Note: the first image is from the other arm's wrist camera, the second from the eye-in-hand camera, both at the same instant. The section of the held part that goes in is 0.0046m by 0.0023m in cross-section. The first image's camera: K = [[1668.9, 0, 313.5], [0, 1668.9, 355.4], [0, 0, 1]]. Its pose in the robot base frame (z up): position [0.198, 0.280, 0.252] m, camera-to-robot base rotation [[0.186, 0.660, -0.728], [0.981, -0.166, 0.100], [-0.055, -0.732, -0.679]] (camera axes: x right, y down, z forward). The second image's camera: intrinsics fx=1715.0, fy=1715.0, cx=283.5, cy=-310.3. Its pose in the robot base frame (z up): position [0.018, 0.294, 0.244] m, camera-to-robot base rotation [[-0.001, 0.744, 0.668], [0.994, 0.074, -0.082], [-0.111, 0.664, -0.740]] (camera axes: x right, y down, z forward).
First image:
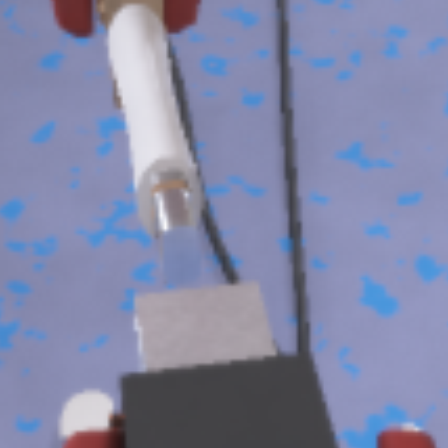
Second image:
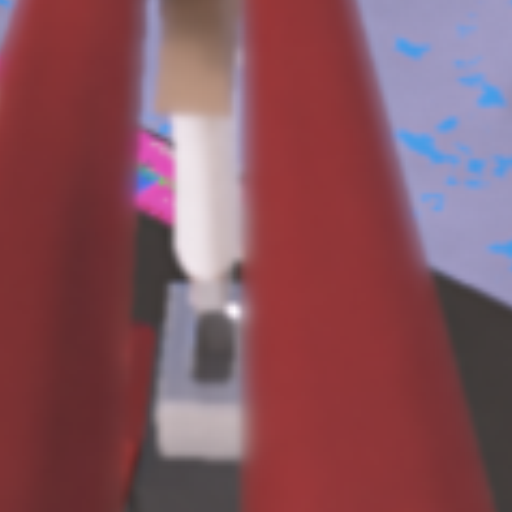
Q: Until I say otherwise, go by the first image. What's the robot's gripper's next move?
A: It's lined up and straight, so slide it straight in.
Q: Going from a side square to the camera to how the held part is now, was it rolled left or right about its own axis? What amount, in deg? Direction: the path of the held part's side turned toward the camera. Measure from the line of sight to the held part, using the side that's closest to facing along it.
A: Right, 6°
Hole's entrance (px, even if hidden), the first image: (198, 346)
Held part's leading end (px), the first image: (181, 255)
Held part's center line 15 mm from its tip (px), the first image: (152, 120)
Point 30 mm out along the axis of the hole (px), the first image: (141, 69)
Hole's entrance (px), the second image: (214, 344)
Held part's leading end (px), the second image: (212, 278)
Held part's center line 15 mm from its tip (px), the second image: (206, 141)
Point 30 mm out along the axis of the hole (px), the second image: (201, 71)
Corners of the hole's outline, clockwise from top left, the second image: (195, 307), (239, 309), (233, 382), (188, 380)
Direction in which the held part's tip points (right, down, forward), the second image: [0.00, 0.76, 0.66]
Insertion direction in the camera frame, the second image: [0.00, 0.75, 0.66]
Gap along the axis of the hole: 8.4 mm
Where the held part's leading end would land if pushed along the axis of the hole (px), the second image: (215, 345)
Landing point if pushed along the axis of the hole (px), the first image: (200, 345)
